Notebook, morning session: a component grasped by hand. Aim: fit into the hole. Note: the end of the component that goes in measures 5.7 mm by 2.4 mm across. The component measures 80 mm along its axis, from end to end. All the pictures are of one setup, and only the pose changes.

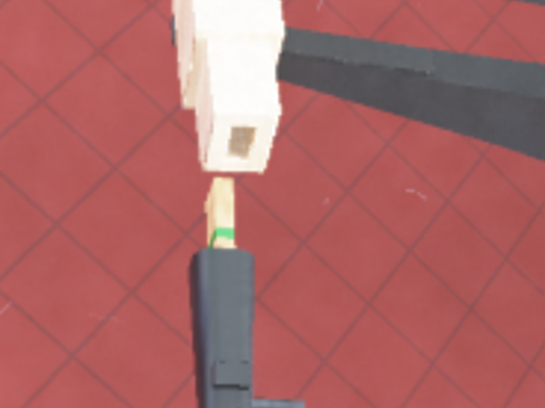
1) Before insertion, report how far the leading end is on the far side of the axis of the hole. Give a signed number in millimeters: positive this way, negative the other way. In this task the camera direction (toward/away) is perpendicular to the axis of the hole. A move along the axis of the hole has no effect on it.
4.0
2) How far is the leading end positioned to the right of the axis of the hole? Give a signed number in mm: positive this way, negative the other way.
-3.3
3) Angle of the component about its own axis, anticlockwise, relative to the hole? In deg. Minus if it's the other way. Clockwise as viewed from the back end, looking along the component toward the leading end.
-2
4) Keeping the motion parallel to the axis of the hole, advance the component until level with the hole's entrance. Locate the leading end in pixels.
[216, 166]

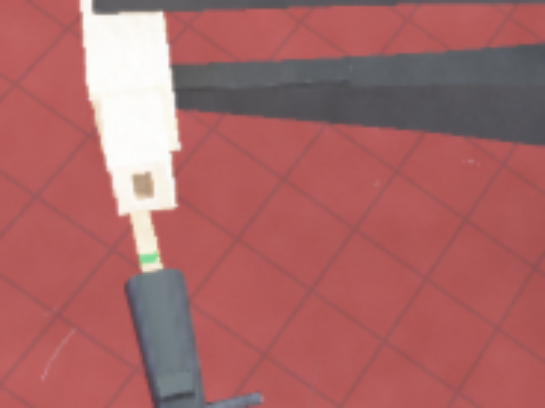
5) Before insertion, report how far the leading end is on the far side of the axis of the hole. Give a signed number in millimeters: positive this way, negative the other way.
-6.3
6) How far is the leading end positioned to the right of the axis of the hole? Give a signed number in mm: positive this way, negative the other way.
-0.5
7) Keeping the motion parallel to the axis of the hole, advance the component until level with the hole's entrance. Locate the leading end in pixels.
[135, 160]

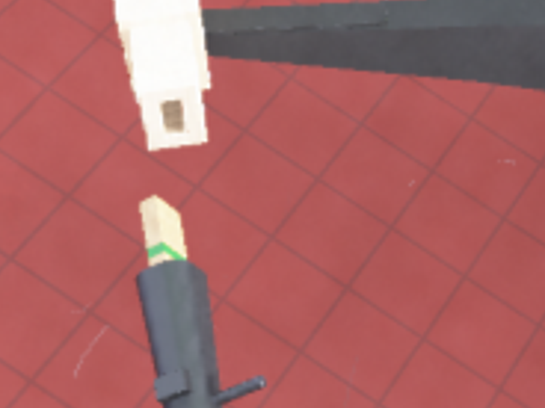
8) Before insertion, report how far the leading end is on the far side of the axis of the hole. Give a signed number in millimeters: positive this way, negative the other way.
0.5
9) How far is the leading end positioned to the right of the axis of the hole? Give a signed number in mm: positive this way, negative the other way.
-3.1
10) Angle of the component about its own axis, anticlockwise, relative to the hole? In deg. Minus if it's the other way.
27
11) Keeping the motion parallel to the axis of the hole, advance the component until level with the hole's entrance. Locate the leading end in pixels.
[150, 123]

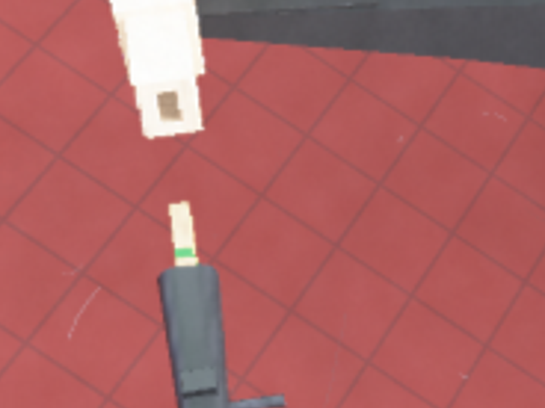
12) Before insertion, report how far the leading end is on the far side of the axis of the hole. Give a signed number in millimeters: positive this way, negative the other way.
0.0
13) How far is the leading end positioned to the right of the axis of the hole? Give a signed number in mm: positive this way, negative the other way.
-0.1
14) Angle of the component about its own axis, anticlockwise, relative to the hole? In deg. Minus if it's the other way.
0
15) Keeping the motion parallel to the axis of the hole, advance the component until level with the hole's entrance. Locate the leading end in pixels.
[167, 108]
